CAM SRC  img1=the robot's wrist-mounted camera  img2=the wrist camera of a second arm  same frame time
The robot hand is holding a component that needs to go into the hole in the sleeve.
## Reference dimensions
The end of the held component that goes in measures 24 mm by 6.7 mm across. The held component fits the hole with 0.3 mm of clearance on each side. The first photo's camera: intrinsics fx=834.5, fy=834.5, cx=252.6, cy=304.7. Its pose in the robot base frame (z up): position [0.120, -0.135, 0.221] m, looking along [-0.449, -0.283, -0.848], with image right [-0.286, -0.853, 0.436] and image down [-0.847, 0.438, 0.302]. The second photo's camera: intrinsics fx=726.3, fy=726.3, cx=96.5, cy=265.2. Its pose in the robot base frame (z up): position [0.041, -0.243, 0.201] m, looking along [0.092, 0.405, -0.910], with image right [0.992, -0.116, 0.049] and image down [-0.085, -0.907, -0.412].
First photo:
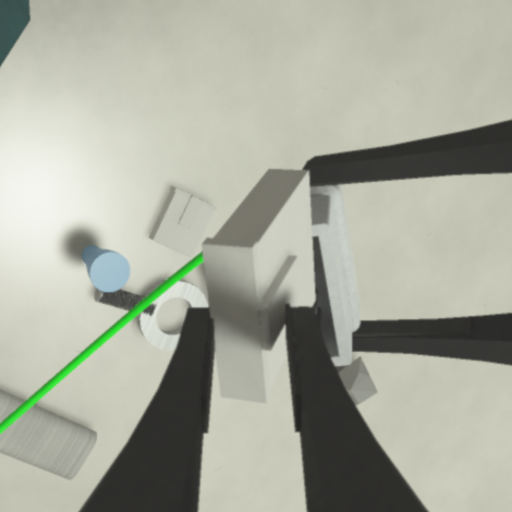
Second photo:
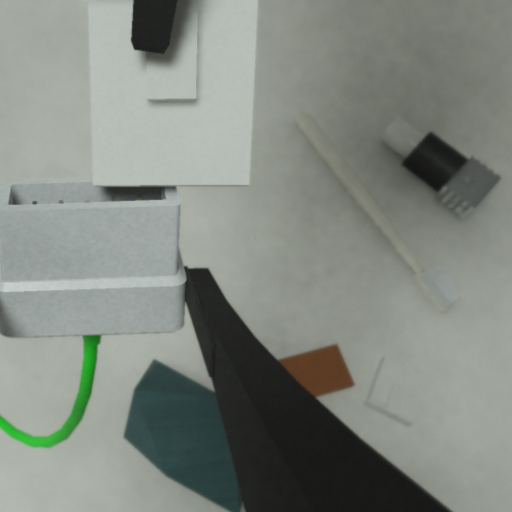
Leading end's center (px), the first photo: (293, 235)
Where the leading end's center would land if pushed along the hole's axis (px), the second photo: (170, 187)
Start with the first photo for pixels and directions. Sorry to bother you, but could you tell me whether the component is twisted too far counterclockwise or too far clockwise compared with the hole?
Clockwise
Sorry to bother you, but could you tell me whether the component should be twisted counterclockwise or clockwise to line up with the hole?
Counterclockwise
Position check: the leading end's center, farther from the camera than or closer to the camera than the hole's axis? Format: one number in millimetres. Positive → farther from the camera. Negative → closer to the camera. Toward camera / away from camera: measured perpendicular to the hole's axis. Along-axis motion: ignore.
-13
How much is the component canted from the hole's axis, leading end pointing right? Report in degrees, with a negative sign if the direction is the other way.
12
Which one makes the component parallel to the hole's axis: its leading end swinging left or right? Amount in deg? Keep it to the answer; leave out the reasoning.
12 deg left
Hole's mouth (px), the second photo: (86, 191)
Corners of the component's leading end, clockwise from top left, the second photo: (97, 177), (245, 176), (249, 186), (93, 187)
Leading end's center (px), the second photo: (170, 181)
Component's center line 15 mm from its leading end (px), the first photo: (266, 278)
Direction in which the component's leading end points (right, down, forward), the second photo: [0.02, 0.94, 0.34]
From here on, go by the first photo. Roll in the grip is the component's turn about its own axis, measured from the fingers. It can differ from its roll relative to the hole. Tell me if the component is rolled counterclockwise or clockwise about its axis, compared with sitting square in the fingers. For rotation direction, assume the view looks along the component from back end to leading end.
Counterclockwise
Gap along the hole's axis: 1 mm
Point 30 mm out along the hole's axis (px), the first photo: (298, 401)
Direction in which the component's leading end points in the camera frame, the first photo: [0.32, -0.50, 0.80]
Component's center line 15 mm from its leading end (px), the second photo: (171, 85)
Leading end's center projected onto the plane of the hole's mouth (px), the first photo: (293, 233)
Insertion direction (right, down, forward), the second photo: [0.02, 0.85, 0.53]
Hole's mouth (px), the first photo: (309, 300)
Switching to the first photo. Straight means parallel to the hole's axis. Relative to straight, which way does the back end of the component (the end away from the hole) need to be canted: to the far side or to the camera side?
Camera side
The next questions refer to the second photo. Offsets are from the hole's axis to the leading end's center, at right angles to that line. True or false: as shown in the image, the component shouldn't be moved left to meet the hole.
False
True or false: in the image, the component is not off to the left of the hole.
True
